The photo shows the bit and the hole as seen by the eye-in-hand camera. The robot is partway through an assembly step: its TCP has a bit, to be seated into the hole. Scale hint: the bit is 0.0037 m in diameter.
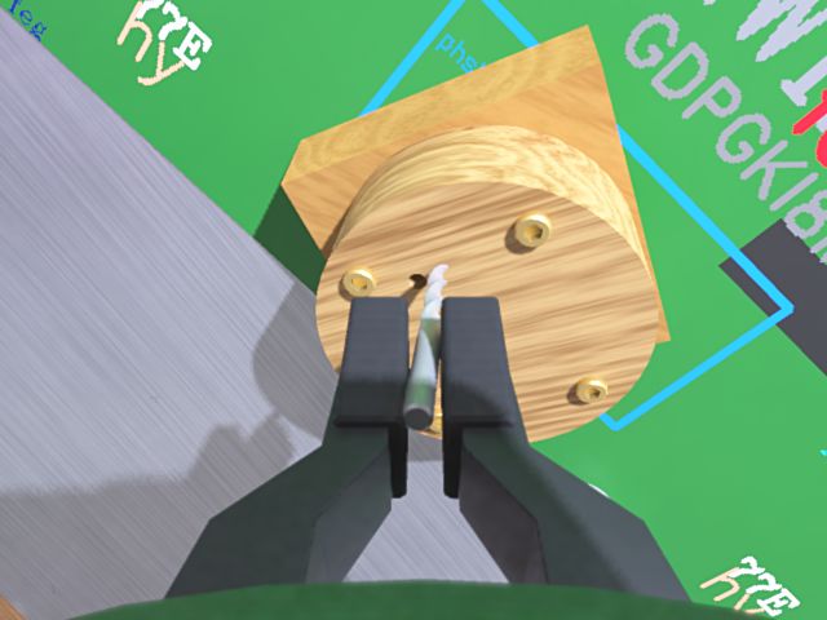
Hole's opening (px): (417, 281)
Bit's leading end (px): (439, 269)
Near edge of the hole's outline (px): (418, 273)
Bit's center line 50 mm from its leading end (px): (420, 396)
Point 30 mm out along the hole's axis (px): (396, 384)
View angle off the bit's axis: 18°
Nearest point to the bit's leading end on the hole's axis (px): (416, 288)
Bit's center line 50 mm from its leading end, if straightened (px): (405, 480)
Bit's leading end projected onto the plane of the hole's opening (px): (440, 262)
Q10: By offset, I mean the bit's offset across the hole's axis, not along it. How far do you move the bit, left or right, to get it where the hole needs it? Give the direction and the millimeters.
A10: 3.9 mm left
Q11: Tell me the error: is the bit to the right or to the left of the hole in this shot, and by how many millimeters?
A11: To the right, 3.9 millimeters
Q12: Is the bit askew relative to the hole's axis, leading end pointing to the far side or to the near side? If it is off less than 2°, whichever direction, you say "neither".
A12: Far side
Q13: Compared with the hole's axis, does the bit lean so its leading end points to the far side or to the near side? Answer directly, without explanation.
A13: Far side
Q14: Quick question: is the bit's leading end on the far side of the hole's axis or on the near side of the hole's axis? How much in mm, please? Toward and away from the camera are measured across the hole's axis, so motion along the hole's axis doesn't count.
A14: Near side, 5.8 mm
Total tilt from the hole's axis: 16°
